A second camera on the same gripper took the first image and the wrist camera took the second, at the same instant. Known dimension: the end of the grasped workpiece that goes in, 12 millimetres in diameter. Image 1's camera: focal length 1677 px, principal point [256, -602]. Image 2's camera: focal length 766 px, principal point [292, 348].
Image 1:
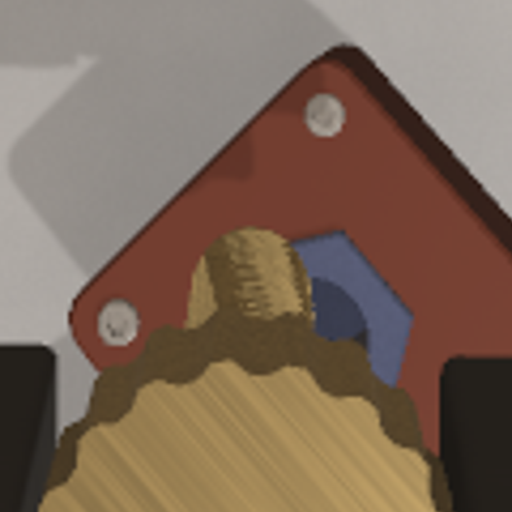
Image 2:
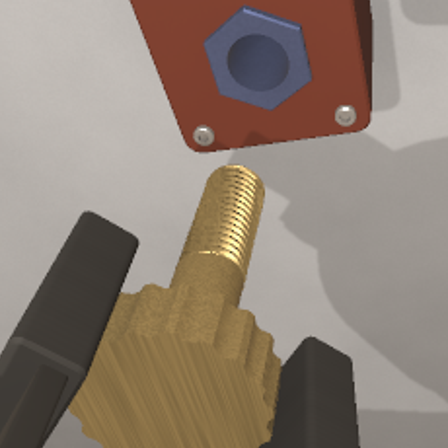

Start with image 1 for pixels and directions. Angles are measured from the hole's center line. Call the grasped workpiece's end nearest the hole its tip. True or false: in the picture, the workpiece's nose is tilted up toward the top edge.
True
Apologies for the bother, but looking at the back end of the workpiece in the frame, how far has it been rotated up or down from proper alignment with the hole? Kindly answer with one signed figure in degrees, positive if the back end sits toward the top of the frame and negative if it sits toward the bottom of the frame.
-8°
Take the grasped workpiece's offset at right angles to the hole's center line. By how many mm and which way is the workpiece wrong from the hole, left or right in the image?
3.7 mm left
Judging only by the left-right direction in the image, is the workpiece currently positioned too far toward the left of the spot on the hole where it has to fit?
Yes
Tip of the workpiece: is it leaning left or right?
Left.
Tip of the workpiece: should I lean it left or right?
Right.
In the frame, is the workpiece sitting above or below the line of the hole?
Above
